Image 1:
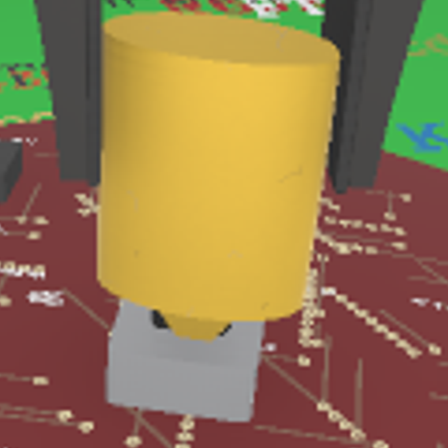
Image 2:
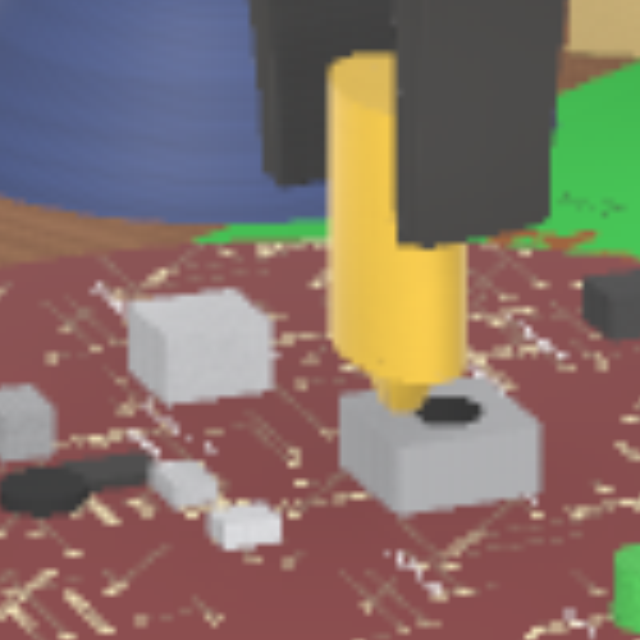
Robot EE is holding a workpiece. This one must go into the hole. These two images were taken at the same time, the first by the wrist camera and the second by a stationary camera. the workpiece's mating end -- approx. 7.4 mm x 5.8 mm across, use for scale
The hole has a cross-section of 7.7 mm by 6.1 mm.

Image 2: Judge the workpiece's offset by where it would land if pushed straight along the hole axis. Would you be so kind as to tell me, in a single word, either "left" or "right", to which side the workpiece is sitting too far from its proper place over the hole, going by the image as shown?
left
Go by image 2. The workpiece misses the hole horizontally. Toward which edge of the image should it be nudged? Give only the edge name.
right
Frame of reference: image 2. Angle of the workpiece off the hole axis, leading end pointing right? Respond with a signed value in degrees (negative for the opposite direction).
0.0
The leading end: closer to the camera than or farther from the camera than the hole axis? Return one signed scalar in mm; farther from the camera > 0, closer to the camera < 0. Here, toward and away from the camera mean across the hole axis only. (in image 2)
-2.4
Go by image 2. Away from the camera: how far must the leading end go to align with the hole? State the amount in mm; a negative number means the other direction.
+2.4
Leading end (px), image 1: (195, 332)
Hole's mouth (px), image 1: (191, 318)
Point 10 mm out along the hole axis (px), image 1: (199, 227)
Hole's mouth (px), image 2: (439, 411)
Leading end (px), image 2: (398, 404)
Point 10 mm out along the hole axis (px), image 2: (440, 301)
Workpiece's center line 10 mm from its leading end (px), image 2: (398, 294)
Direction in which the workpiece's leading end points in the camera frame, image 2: [-0.02, 0.91, 0.41]
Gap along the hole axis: 1.5 mm
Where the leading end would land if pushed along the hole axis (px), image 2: (398, 420)
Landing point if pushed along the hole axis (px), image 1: (194, 345)
